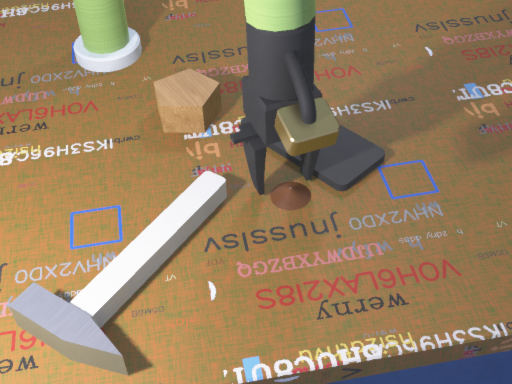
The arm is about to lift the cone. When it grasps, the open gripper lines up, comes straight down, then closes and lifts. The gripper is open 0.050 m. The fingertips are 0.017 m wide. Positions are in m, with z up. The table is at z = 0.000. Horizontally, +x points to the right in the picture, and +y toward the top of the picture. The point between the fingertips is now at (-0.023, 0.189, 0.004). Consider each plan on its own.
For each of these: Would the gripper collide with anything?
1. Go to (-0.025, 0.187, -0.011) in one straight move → Yes
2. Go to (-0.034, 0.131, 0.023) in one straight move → No
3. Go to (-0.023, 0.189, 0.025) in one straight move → No
